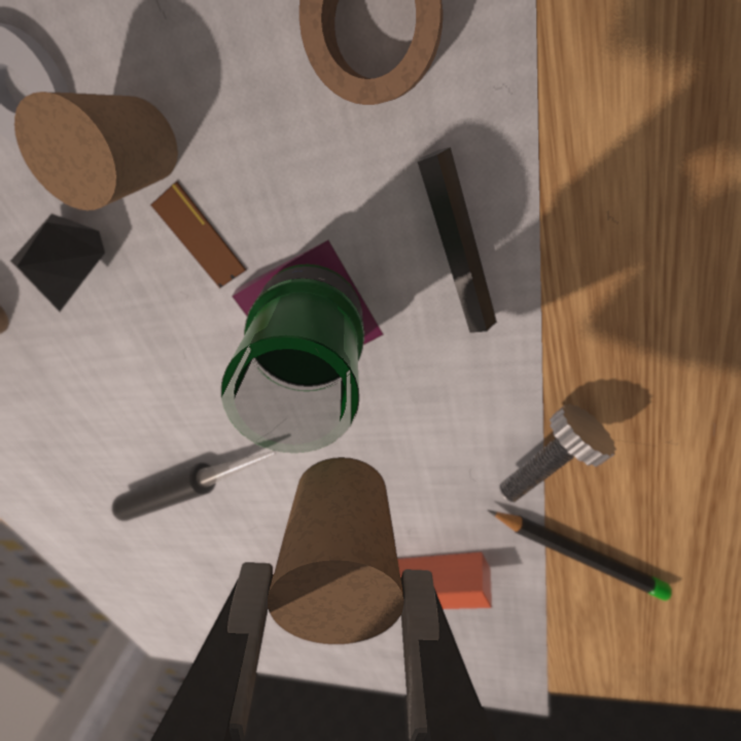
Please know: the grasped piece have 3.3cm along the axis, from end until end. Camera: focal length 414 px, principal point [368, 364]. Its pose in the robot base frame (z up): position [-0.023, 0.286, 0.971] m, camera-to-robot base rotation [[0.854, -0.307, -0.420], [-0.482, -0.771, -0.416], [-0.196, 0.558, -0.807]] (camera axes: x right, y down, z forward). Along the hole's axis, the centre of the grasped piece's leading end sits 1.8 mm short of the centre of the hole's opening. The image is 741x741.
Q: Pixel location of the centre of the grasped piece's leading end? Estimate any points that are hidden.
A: [341, 491]
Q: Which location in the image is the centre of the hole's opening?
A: [290, 399]
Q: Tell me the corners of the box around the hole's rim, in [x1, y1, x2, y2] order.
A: [233, 349, 346, 444]
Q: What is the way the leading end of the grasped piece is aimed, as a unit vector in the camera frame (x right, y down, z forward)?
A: [-0.02, -0.46, 0.89]
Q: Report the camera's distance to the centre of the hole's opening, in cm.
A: 10.7 cm
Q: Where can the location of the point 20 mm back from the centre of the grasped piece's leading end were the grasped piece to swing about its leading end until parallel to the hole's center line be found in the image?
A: [340, 552]
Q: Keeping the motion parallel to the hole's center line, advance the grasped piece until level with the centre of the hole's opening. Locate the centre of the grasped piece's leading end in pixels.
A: [342, 487]
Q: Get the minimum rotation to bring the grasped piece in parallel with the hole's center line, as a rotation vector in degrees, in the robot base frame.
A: [0, 2, 0]
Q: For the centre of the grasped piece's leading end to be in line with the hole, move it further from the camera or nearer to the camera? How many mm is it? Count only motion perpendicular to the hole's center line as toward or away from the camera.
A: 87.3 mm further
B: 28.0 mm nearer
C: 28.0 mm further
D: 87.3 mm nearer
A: B
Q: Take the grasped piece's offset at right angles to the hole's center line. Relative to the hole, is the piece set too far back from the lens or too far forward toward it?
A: Too far back from the lens, 28.0 mm.
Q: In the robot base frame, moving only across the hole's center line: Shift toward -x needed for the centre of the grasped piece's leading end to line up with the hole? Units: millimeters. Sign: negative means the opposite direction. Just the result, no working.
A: -3.7
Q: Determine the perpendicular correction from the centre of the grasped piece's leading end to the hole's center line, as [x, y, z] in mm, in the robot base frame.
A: [3.7, 32.0, -1.1]
